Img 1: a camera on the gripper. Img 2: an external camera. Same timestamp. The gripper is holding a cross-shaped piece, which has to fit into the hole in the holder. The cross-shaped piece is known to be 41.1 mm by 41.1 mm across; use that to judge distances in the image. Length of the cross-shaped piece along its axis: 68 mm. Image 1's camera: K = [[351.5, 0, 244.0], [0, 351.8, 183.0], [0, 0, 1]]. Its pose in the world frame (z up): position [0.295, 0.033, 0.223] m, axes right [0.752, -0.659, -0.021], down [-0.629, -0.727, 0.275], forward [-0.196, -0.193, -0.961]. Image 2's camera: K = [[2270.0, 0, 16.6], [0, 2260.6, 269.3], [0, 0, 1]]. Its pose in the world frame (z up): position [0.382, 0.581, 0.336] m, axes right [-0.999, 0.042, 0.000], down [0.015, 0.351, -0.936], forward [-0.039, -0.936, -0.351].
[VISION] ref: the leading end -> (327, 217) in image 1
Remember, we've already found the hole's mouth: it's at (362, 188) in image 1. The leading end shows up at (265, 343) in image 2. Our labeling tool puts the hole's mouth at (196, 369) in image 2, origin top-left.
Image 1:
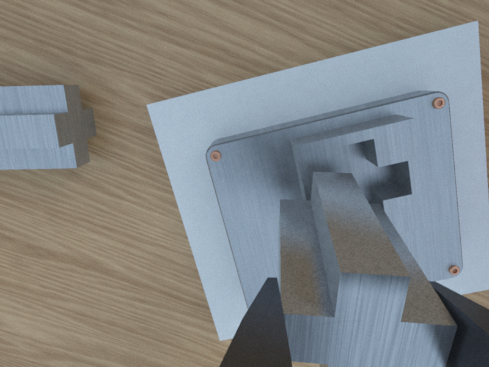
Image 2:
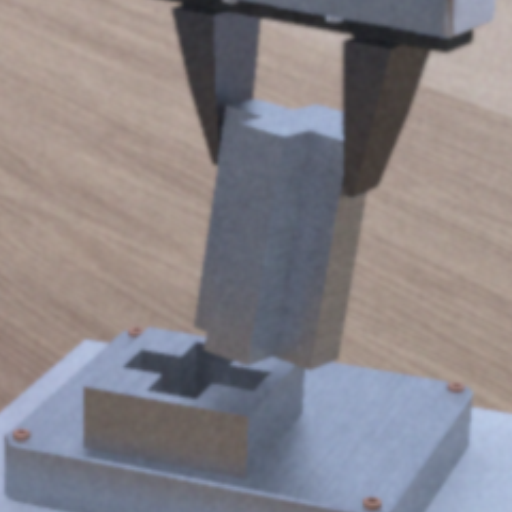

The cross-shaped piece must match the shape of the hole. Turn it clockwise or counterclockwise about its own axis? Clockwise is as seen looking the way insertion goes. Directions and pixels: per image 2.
counterclockwise
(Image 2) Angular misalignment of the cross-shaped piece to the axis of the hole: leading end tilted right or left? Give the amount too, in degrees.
left, 6.4 deg
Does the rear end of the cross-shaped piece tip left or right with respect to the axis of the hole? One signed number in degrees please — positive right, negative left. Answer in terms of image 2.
6.4
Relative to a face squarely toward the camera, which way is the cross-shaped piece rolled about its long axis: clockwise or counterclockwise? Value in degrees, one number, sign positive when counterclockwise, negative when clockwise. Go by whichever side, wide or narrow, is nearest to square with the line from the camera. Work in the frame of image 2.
-30.5
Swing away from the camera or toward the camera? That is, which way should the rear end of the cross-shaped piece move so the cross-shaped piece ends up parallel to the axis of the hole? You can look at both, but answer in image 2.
toward
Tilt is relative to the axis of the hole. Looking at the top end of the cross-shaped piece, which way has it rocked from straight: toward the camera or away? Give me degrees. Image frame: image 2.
Away from the camera, 2.5°
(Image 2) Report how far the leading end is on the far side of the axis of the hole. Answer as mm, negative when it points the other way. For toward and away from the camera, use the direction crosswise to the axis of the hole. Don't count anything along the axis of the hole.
-0.4
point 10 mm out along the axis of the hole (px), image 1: (370, 195)
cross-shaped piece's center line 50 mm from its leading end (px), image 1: (349, 295)
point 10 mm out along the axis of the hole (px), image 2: (197, 338)
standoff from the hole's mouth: 9.5 mm
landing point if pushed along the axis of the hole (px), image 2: (263, 372)
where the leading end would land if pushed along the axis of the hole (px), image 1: (323, 210)
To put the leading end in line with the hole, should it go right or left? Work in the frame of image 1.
right
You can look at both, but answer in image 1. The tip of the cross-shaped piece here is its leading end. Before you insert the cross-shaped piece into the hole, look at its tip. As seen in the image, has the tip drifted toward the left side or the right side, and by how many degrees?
The right side, 4.0 degrees
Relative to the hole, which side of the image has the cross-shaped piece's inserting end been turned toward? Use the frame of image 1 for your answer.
Right
